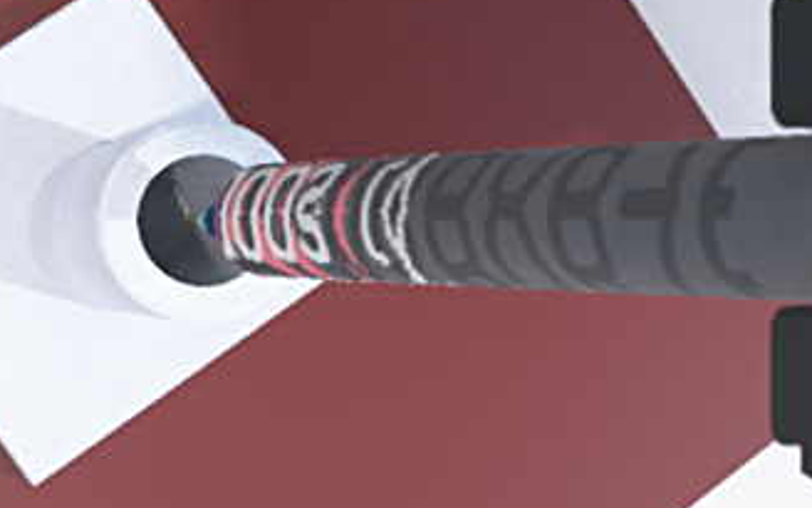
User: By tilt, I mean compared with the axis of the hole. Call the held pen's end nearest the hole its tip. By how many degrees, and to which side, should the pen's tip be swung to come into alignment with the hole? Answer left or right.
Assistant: 10.7 degrees, right
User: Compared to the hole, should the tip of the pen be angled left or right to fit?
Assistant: Right.
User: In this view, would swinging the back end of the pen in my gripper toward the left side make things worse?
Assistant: No
